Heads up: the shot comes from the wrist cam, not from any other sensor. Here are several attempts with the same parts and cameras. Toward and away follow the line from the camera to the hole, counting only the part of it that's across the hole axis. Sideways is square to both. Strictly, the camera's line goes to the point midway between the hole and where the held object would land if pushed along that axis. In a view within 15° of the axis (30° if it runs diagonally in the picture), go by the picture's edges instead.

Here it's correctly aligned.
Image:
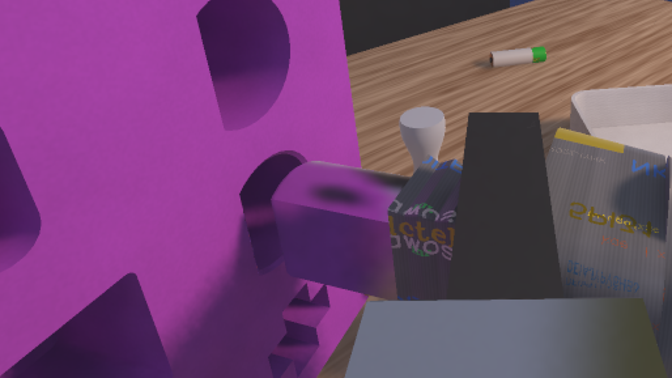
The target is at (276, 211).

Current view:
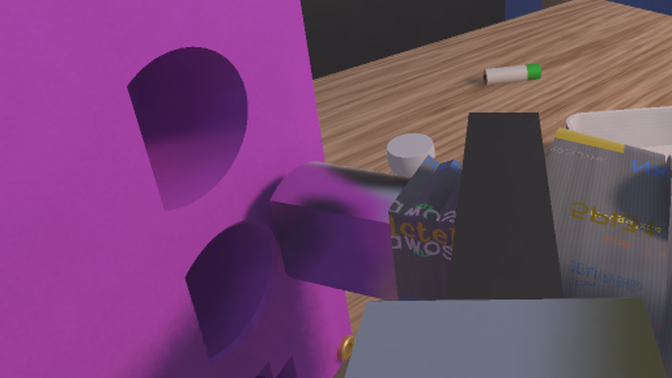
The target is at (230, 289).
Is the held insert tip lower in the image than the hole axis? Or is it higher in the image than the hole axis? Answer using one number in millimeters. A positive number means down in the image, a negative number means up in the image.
-15.3

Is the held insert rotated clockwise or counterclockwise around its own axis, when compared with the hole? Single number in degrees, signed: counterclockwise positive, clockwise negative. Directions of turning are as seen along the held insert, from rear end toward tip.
1

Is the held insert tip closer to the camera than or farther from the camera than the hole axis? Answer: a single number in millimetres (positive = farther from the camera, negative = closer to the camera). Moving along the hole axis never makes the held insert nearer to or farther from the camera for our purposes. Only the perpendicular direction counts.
5.2

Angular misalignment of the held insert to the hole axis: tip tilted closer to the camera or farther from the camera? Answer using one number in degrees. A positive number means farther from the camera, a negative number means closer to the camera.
0
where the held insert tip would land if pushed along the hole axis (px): (278, 213)

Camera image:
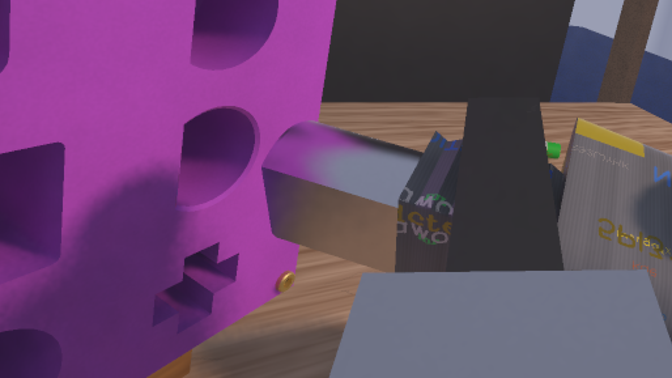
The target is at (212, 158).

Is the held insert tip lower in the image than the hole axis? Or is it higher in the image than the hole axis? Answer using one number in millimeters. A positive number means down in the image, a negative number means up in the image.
-3.6

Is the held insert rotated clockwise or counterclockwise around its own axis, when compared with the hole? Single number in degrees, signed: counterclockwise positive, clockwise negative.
21

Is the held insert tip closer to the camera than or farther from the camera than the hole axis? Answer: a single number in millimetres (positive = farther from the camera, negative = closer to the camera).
-11.6

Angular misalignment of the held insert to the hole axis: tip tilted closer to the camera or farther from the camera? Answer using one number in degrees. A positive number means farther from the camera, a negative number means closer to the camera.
-13
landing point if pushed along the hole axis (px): (187, 124)
